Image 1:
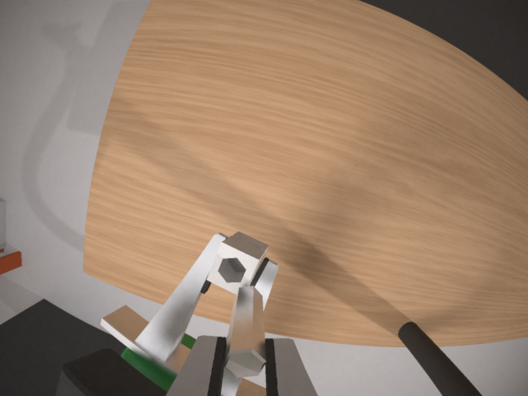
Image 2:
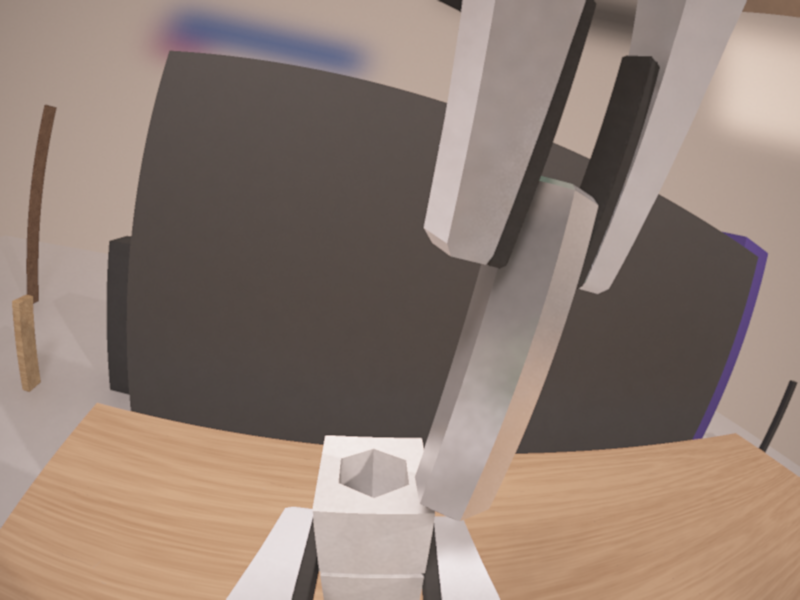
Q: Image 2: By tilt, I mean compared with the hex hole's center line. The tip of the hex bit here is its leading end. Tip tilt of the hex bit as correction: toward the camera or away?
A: As correction, the tip should be tilted 5° away from the camera.
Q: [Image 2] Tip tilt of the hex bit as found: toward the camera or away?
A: As found, the tip is tilted 5° toward the camera.
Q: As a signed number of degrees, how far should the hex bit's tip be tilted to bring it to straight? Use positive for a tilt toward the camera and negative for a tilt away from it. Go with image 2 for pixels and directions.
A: -5°
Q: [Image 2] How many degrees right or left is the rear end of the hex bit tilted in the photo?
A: 10° right.
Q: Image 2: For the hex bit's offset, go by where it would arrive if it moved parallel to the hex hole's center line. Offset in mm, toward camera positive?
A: 4.7 mm
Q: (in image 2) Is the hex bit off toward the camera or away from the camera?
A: toward the camera
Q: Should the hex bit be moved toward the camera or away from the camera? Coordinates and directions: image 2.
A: away from the camera
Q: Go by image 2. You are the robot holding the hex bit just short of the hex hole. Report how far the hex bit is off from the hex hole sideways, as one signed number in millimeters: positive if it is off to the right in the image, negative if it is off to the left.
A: +9.9 mm
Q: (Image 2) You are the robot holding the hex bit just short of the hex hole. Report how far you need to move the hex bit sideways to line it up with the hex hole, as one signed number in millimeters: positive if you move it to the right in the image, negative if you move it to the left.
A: -9.9 mm
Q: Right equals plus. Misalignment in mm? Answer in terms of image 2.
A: 9.9 mm
